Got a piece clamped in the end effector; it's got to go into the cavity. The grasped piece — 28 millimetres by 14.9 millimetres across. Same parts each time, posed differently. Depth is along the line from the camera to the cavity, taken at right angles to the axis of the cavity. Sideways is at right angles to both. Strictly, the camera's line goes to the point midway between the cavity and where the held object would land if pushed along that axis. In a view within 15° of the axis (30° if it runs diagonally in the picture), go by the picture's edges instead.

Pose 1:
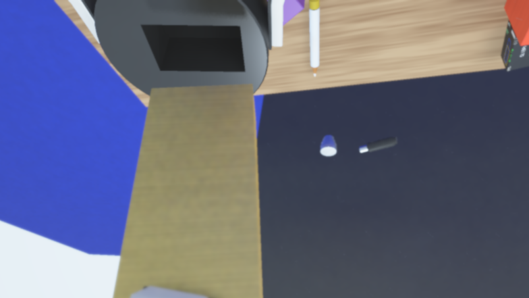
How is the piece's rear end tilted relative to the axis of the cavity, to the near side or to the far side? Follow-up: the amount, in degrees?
2 degrees to the near side
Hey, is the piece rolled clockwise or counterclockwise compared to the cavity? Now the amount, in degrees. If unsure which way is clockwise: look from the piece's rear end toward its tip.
0 degrees
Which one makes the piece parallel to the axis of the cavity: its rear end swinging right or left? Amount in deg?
4 degrees left
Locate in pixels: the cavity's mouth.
[196, 50]

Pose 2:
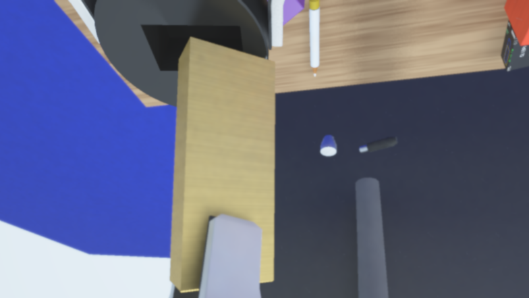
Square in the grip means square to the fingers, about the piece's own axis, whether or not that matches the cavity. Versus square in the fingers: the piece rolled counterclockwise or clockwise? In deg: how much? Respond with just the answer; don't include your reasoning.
6 degrees counterclockwise
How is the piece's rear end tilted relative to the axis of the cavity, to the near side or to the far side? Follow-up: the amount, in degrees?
21 degrees to the far side
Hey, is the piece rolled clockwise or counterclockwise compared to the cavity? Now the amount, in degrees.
30 degrees clockwise
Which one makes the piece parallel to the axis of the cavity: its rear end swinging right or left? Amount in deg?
8 degrees left
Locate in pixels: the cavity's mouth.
[196, 50]

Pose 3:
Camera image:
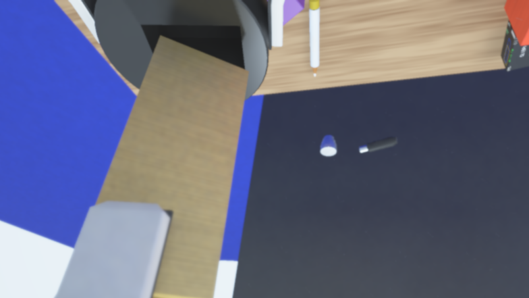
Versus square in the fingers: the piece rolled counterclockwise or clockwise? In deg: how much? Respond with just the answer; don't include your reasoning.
25 degrees clockwise
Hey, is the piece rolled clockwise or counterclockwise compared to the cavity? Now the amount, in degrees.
25 degrees clockwise
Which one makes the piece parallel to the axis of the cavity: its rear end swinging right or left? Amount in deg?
3 degrees right
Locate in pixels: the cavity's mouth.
[196, 50]

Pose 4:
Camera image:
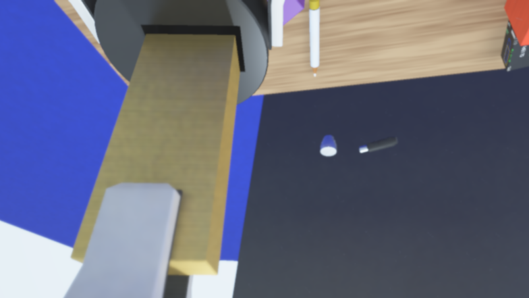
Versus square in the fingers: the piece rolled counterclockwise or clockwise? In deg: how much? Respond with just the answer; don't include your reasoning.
0 degrees
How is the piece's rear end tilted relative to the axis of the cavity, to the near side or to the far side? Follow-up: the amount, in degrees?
0 degrees
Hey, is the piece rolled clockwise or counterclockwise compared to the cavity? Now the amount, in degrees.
0 degrees
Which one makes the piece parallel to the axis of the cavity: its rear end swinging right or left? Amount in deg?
0 degrees
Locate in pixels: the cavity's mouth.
[196, 50]

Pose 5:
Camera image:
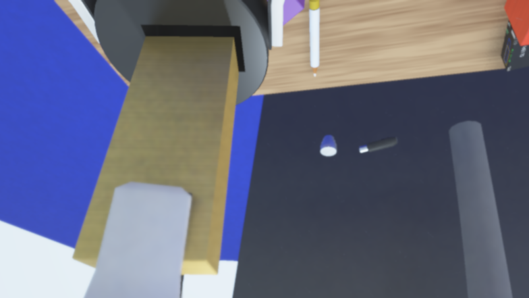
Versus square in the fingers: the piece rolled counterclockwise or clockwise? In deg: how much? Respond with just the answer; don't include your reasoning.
15 degrees counterclockwise
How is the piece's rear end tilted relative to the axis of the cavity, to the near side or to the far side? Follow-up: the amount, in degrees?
0 degrees
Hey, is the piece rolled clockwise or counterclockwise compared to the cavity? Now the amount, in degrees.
0 degrees
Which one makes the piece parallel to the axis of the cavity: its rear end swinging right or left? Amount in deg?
0 degrees
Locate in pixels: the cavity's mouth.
[196, 50]

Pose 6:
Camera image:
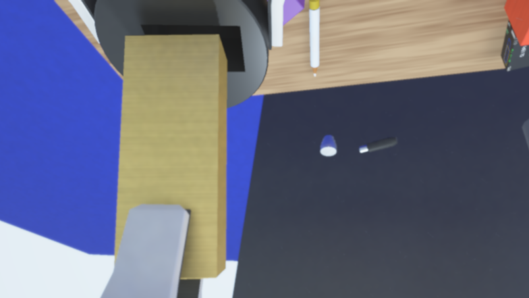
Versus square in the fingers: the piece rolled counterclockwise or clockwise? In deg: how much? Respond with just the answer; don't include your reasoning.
0 degrees
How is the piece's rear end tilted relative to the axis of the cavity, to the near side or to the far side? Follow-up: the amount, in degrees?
18 degrees to the far side
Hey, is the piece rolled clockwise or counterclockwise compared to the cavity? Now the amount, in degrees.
0 degrees
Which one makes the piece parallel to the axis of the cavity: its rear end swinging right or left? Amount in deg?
10 degrees left
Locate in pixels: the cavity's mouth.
[196, 50]

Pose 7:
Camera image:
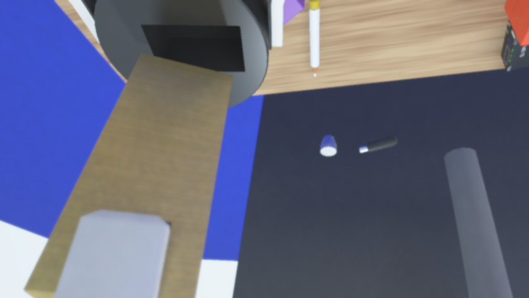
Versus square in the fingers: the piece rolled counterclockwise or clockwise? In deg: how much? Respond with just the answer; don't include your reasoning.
0 degrees
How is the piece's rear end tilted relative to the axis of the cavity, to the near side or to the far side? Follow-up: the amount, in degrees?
7 degrees to the near side
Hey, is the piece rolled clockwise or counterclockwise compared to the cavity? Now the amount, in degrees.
15 degrees clockwise
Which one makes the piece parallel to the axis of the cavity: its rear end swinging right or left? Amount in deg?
3 degrees right
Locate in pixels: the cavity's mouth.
[196, 50]

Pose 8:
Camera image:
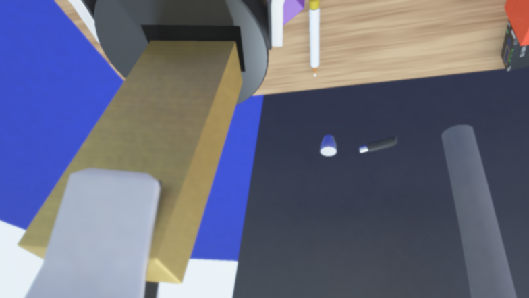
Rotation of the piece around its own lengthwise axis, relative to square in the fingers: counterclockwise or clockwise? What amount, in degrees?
19 degrees counterclockwise
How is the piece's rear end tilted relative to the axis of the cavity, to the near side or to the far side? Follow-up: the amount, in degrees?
4 degrees to the near side
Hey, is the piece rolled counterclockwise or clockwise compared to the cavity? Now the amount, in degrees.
4 degrees counterclockwise
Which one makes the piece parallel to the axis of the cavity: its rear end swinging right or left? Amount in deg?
8 degrees right
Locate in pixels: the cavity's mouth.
[196, 50]
